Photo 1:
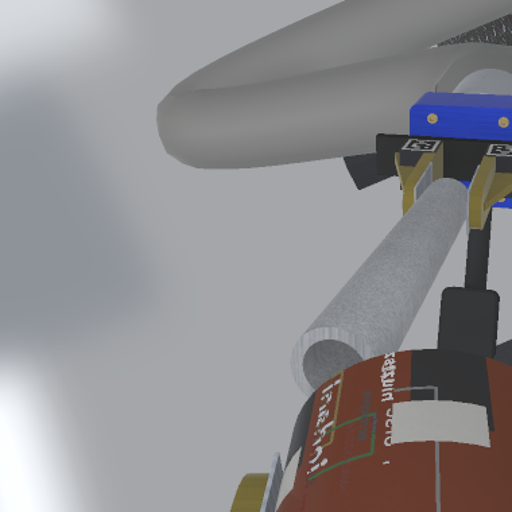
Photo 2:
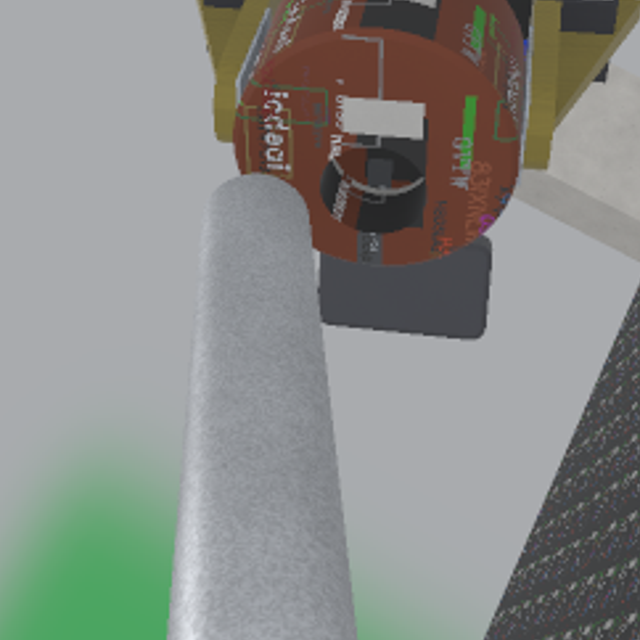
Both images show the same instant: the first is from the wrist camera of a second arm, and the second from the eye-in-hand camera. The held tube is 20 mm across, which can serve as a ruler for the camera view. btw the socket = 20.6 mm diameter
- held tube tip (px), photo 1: [334, 370]
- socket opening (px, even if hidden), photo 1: [431, 419]
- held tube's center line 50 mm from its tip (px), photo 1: [396, 277]
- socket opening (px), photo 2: [373, 191]
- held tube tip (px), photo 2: [255, 223]
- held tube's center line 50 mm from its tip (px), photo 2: [257, 366]
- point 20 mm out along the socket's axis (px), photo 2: [358, 257]
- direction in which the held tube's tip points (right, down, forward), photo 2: [-0.03, -0.40, 0.92]
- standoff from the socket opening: 12.7 mm
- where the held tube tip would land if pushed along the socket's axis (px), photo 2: [269, 183]
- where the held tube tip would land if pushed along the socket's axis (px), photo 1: [326, 418]
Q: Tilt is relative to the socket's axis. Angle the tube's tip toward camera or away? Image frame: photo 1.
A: away
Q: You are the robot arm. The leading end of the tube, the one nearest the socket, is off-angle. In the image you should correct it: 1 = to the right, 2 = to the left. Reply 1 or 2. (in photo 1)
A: 1
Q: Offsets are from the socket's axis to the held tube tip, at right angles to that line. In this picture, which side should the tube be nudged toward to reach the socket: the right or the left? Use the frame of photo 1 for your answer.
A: It should be nudged toward the right.
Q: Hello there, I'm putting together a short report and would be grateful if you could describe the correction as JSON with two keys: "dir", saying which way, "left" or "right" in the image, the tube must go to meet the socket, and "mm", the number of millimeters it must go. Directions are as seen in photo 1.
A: {"dir": "right", "mm": 20.2}
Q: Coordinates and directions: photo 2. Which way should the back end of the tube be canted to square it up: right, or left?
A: It should be canted left.
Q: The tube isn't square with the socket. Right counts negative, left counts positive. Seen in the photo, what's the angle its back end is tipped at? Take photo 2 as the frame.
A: -9°
